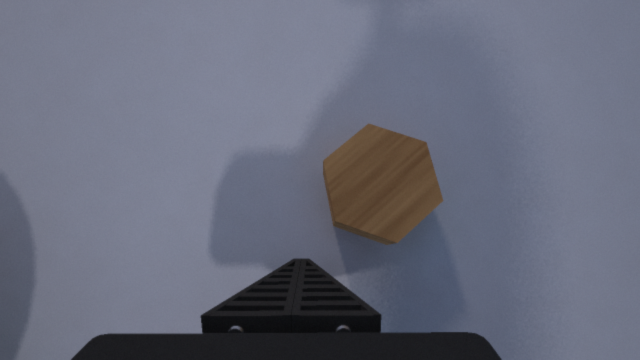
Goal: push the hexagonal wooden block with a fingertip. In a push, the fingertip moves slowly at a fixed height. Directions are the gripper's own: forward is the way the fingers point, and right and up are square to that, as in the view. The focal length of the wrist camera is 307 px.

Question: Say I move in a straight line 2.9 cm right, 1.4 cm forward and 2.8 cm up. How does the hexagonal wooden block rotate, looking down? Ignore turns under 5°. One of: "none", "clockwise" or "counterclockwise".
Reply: none

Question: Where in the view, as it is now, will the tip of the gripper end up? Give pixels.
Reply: (355, 213)
